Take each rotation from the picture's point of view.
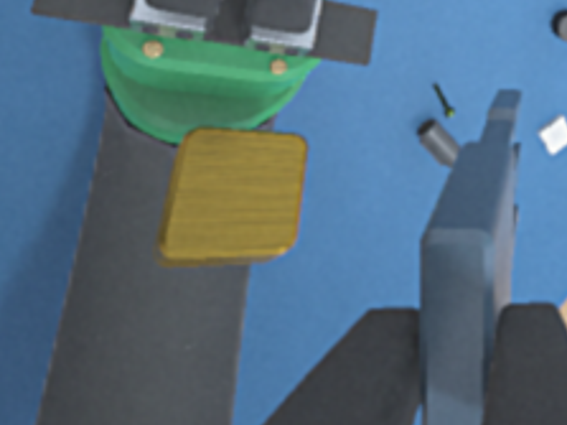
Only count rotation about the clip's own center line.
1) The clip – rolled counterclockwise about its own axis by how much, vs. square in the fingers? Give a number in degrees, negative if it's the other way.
-4.0

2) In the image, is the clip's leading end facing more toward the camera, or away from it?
away

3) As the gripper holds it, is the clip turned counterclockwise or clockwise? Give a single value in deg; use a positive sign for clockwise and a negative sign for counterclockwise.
4.0
